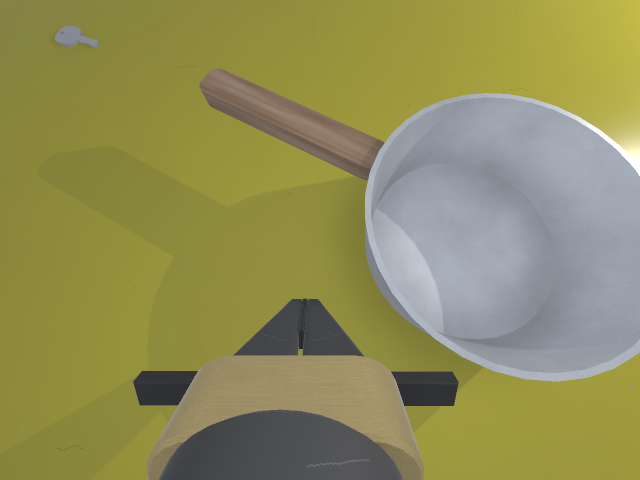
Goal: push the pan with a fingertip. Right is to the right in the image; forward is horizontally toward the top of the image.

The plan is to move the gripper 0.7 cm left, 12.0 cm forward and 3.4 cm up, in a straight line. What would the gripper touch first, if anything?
Nothing
